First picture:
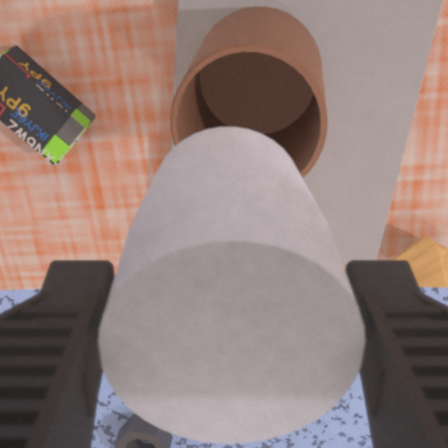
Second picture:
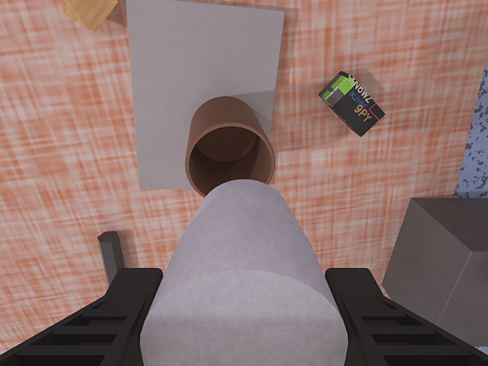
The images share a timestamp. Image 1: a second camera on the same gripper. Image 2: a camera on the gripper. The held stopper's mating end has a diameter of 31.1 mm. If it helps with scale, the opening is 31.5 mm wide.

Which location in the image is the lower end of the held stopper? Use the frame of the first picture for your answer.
(227, 198)

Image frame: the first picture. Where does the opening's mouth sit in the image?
(247, 127)

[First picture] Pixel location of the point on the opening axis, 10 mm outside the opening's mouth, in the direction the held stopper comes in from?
(244, 143)

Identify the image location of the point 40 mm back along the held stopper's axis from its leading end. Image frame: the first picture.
(231, 349)

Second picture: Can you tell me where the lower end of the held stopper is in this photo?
(244, 222)

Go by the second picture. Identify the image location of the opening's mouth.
(230, 166)

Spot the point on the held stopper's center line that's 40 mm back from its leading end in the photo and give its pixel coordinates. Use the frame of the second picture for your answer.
(244, 348)

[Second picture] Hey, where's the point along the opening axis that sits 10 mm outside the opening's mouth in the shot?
(232, 178)

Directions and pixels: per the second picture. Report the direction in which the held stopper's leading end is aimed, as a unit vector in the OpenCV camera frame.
[0.00, -0.40, 0.92]

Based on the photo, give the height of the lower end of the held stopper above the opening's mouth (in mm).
37.7 mm

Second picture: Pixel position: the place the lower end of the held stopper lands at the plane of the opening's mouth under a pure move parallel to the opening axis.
(233, 166)

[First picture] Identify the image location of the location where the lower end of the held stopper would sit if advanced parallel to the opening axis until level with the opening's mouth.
(242, 126)

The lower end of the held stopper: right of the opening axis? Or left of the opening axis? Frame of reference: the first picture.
Left

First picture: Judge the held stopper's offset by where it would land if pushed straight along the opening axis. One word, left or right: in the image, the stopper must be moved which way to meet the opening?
right

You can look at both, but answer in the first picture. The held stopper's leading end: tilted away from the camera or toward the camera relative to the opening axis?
Toward

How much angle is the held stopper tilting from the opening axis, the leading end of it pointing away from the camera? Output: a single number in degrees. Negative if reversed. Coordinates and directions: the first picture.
-3

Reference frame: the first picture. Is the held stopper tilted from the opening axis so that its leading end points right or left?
Left

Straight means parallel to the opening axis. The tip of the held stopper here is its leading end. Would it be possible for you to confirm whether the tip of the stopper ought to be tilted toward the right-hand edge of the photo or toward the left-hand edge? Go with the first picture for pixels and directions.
It ought to be tilted toward the right-hand edge.

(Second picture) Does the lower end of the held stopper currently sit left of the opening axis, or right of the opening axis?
Right

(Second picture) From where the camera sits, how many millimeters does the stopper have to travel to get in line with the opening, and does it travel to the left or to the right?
1.2 mm, to the left
